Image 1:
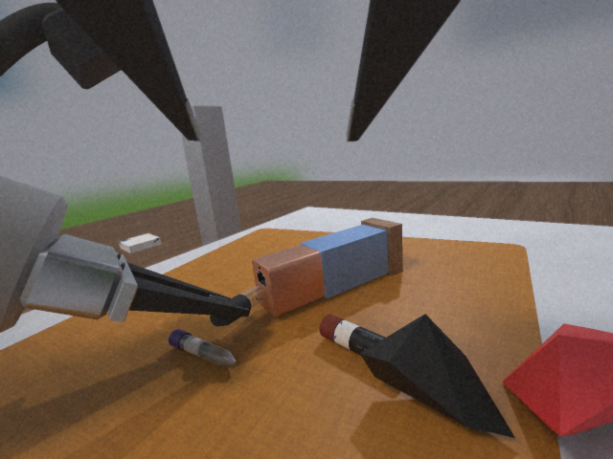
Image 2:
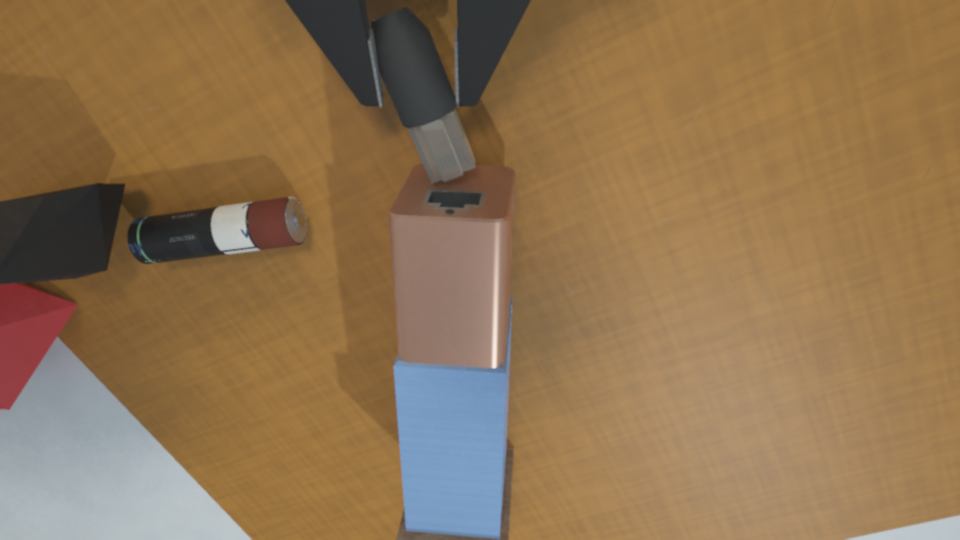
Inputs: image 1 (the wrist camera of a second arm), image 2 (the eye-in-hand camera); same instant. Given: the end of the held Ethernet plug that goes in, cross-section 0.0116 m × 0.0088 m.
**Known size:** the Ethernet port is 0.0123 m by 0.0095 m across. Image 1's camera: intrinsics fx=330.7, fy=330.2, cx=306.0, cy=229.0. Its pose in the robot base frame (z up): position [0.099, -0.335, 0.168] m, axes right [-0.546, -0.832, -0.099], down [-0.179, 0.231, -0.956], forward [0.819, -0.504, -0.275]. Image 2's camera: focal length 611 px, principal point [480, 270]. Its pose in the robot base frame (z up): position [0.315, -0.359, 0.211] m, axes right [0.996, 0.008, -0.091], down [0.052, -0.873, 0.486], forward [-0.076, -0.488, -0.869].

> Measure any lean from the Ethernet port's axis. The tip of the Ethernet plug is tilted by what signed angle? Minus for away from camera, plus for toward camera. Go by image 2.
+2°
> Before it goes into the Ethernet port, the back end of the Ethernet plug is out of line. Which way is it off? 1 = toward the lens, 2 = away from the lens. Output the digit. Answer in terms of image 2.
2
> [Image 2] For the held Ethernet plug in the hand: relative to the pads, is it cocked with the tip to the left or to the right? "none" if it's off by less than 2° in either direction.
Right
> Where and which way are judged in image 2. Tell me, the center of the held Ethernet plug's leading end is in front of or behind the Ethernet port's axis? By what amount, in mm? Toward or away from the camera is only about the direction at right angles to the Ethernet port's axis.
Behind, 9.0 mm
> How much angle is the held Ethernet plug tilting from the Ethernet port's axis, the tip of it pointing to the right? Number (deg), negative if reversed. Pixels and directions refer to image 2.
21
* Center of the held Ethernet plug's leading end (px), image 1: [259, 293]
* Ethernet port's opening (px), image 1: [261, 279]
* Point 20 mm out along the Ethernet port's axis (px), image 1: [234, 288]
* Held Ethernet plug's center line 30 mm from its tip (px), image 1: [226, 313]
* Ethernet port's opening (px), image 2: [454, 198]
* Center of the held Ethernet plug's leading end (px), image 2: [454, 172]
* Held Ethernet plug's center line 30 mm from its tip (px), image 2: [405, 54]
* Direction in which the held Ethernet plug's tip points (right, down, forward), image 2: [0.35, 0.83, 0.44]
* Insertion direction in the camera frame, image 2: [-0.01, 0.87, 0.49]
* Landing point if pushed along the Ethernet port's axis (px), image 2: [454, 184]
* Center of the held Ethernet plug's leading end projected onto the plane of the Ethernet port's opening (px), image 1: [264, 291]
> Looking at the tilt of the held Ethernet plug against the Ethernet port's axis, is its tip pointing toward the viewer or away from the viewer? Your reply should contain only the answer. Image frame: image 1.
Away
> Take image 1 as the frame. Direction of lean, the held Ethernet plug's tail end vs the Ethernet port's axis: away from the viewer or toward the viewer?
Toward
